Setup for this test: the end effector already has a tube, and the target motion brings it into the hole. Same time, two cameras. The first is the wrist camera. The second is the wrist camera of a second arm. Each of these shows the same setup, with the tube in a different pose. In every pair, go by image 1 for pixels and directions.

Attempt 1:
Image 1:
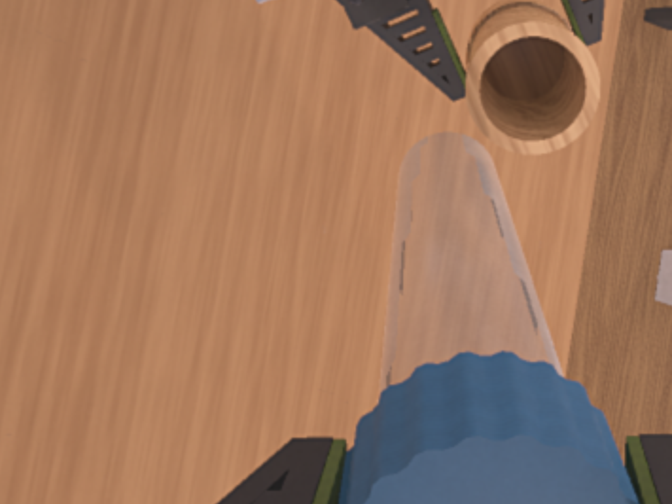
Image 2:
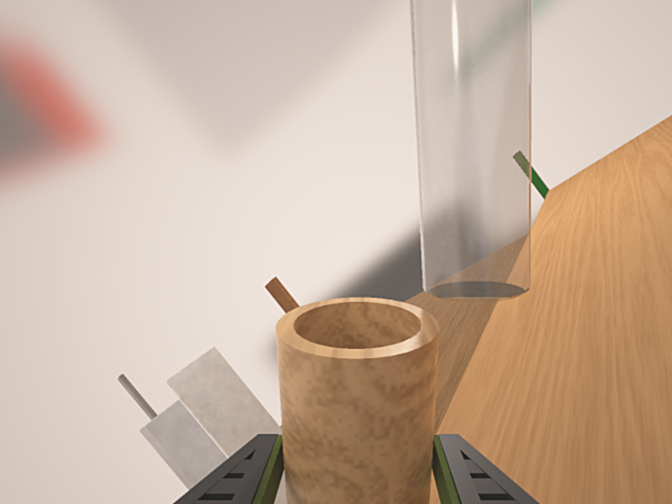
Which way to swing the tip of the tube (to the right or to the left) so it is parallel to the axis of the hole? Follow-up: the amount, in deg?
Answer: 5° right

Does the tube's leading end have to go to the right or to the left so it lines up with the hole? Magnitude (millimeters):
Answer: 21.3 mm right

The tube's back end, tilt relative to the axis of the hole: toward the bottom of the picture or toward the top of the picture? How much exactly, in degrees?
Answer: 1° down
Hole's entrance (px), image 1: (532, 89)
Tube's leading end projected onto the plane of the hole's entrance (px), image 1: (448, 174)
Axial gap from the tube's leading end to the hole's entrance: 3.3 mm

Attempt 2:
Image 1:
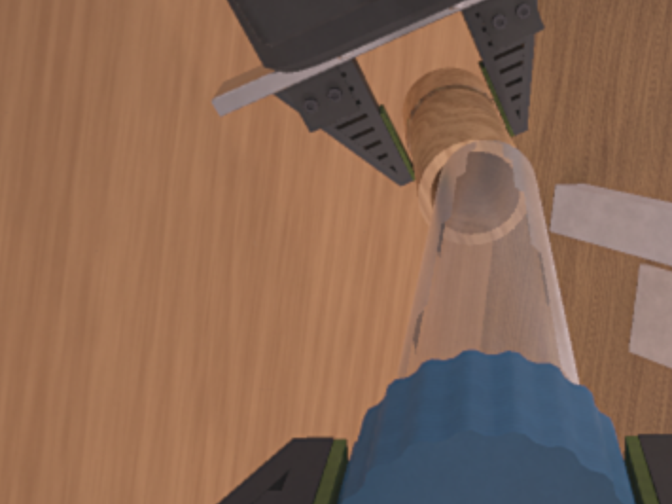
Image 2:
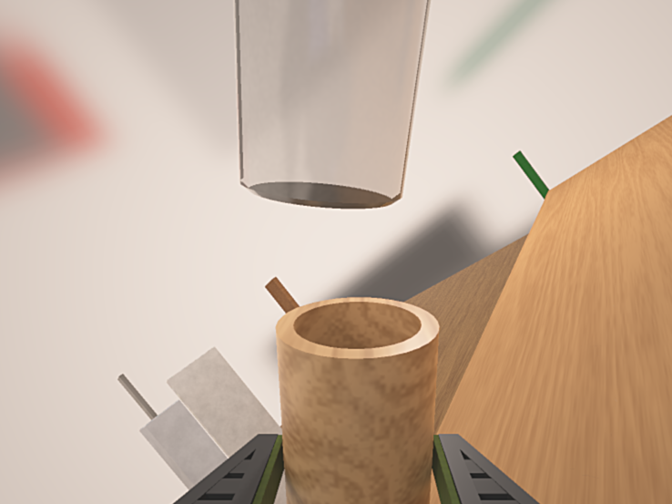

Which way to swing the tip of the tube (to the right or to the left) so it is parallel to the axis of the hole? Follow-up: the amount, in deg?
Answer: 7° left

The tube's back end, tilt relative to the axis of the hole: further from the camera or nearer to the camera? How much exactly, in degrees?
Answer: 8° nearer
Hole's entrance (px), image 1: (475, 193)
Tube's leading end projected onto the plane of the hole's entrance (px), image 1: (473, 148)
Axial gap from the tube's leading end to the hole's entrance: 26.2 mm

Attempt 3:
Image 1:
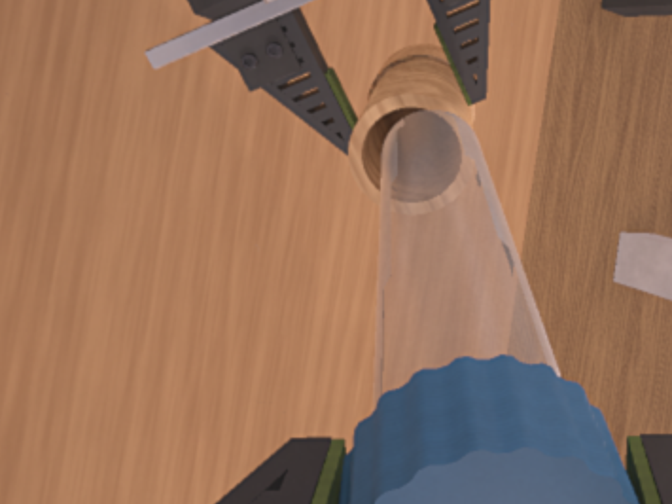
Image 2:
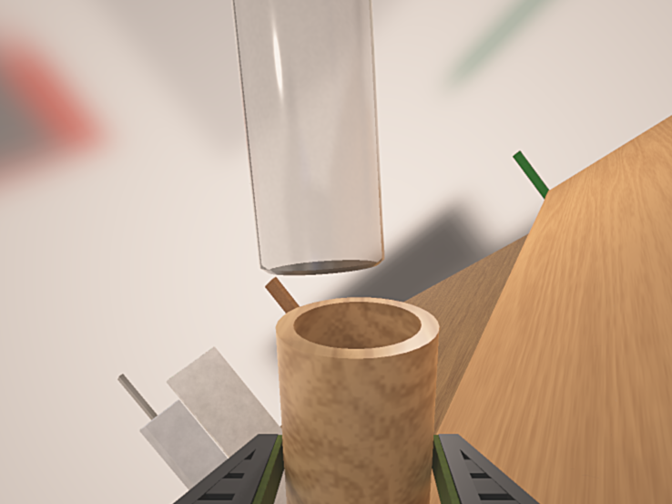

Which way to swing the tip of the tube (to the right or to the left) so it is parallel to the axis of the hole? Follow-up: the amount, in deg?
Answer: 5° right

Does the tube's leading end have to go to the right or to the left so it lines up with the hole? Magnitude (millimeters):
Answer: 5.0 mm left

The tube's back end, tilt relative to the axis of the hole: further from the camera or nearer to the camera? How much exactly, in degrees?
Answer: 2° further
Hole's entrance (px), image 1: (411, 155)
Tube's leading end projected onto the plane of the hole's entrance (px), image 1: (433, 141)
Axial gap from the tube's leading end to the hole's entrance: 12.0 mm
